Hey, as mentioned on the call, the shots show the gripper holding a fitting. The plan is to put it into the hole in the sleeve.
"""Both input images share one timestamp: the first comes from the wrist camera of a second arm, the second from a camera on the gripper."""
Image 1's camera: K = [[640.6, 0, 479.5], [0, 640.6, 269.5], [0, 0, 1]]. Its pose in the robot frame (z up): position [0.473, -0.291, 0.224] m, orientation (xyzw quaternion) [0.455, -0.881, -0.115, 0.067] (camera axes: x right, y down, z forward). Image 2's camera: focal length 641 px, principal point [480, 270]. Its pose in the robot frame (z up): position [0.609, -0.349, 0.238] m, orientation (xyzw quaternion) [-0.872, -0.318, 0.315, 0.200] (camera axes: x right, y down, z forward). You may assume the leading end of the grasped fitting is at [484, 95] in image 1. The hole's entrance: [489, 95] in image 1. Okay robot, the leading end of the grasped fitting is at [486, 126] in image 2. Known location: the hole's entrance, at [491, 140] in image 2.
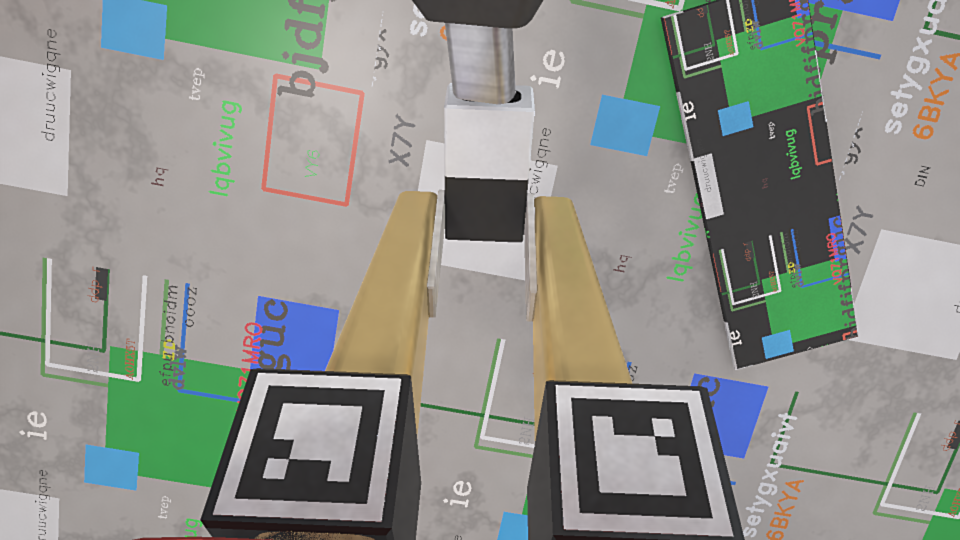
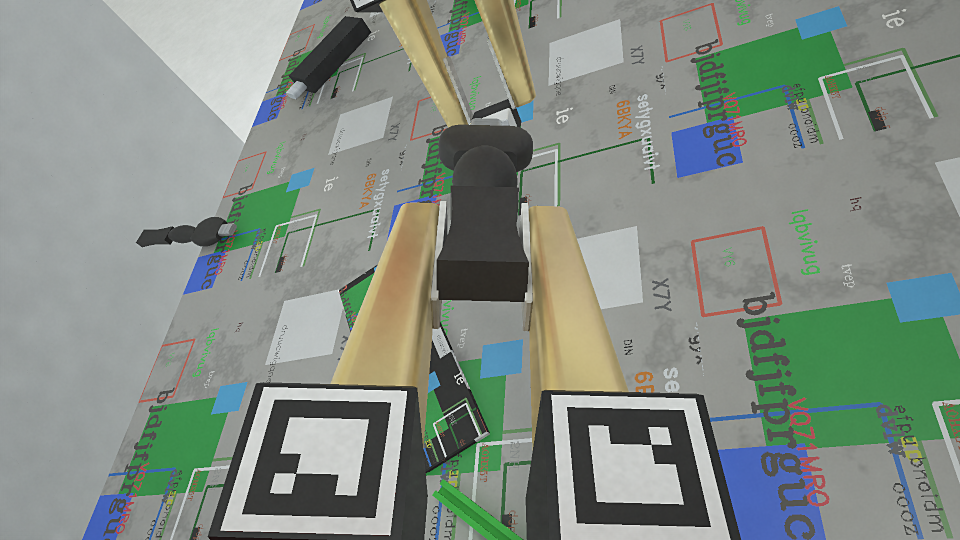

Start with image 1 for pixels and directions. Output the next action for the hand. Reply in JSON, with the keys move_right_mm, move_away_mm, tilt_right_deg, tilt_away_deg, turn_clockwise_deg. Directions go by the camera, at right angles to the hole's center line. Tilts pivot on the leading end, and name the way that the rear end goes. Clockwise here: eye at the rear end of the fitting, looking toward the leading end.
{"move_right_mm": 0.8, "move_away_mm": 5.0, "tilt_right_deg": 6, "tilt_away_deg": 2, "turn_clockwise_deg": -24}
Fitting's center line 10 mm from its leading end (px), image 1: [478, 24]
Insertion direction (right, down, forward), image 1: [-0.03, 0.78, 0.63]
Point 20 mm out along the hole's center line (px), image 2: [484, 164]
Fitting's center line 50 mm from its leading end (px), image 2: [484, 178]
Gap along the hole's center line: 2 mm
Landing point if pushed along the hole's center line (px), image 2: [486, 123]
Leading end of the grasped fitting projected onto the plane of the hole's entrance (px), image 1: [483, 109]
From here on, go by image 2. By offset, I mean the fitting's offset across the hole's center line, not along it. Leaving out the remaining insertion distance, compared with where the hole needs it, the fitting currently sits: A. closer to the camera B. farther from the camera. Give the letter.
A
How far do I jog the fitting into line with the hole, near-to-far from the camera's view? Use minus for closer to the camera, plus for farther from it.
+4 mm
